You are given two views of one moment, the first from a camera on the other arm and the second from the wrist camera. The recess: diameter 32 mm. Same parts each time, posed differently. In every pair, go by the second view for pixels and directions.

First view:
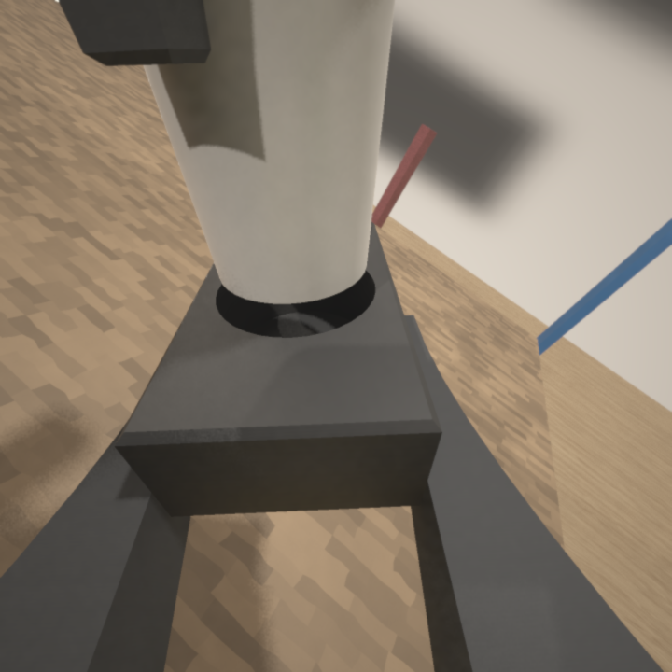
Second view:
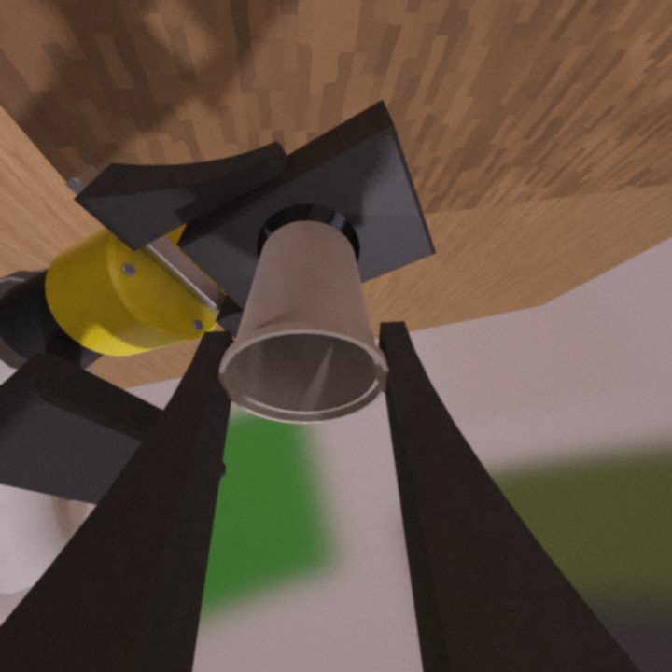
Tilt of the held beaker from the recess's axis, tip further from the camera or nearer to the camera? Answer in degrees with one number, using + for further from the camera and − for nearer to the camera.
0

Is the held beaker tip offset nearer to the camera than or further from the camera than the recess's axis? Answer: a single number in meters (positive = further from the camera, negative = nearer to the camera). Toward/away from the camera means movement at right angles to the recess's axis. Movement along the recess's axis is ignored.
0.0000

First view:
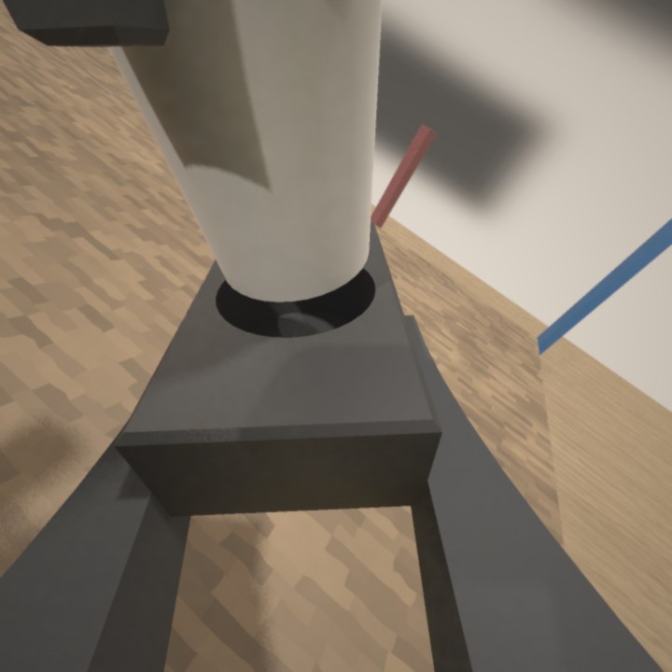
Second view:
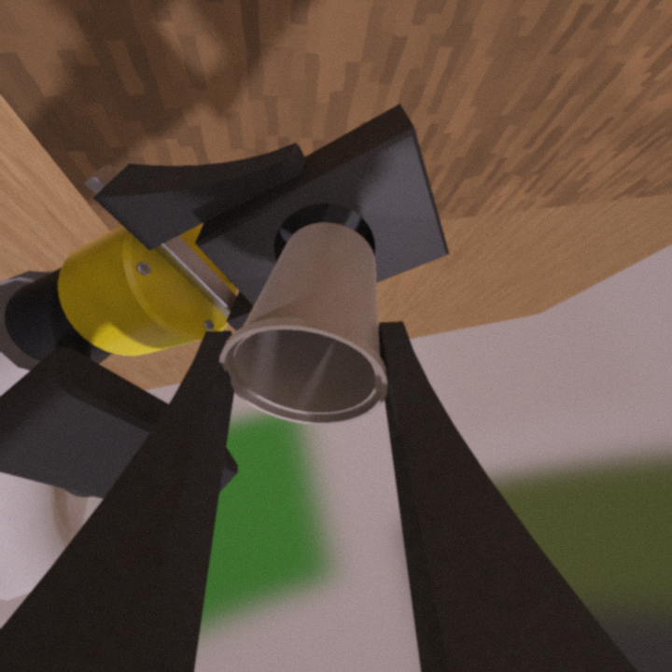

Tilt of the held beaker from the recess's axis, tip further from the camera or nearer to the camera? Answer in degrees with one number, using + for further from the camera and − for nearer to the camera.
0

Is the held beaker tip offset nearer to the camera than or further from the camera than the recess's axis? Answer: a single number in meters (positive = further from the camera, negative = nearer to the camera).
0.0000
